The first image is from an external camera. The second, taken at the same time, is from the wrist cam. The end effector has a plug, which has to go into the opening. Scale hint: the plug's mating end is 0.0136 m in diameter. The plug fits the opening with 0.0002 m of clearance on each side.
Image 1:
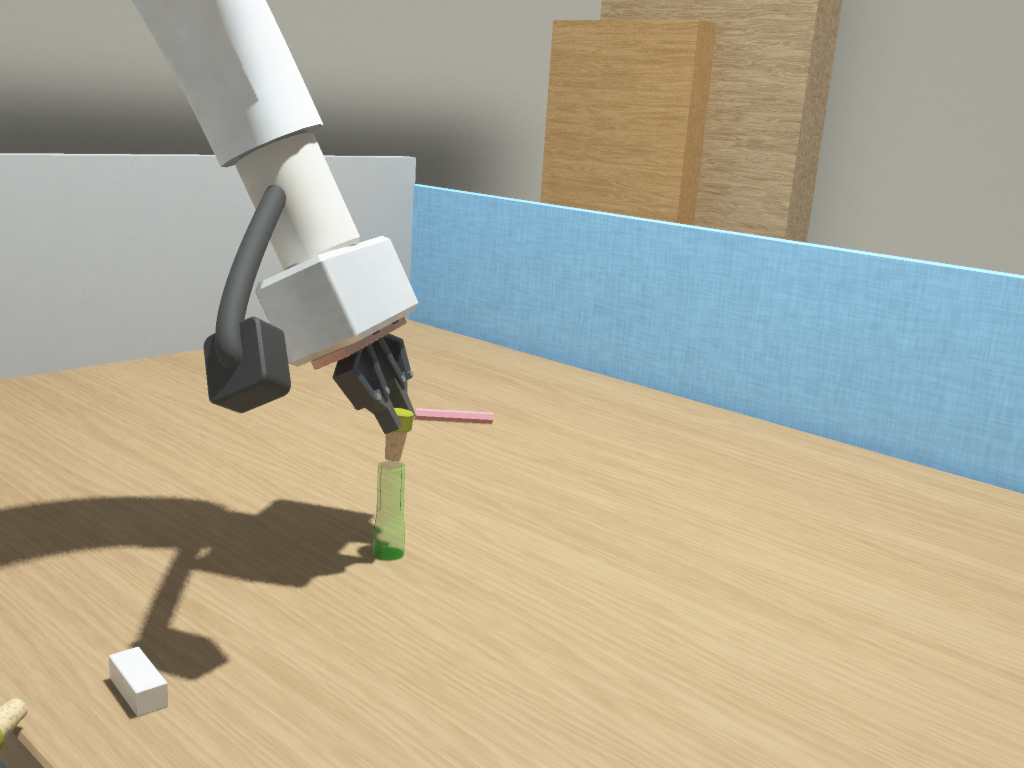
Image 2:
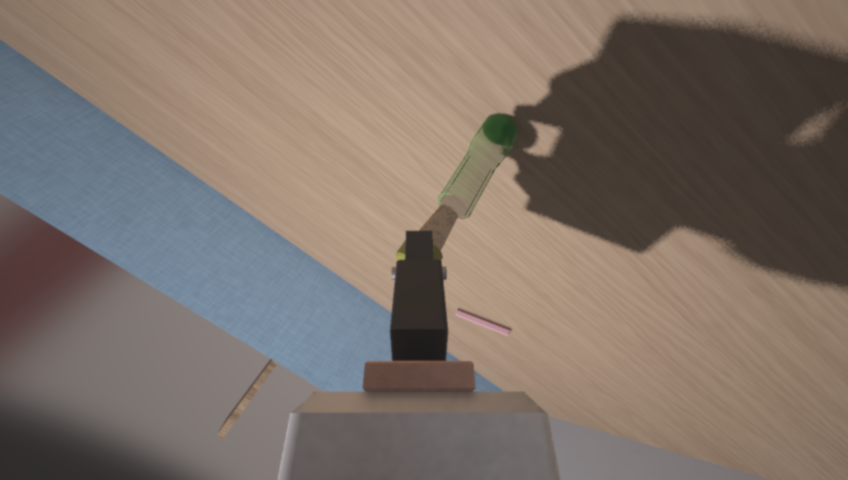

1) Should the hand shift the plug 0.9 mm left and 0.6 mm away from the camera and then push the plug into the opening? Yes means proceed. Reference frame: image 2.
No. That move goes the wrong way. Swing the plug's back end 2° right and 8° toward the camera, pivoting on its leading end. Shift the plug 0.9 mm right and 0.6 mm away from the camera. Then guide it straight in.
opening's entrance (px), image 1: (391, 465)
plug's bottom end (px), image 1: (392, 459)
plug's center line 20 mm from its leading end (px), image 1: (396, 430)
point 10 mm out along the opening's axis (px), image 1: (392, 451)
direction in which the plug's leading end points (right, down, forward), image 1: [-0.17, 0.97, 0.17]
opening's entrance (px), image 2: (454, 206)
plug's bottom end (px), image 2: (448, 211)
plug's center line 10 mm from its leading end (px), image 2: (438, 227)
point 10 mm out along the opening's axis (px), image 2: (445, 221)
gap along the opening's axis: 4.8 mm
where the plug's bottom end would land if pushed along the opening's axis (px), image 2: (452, 204)
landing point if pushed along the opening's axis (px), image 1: (392, 466)
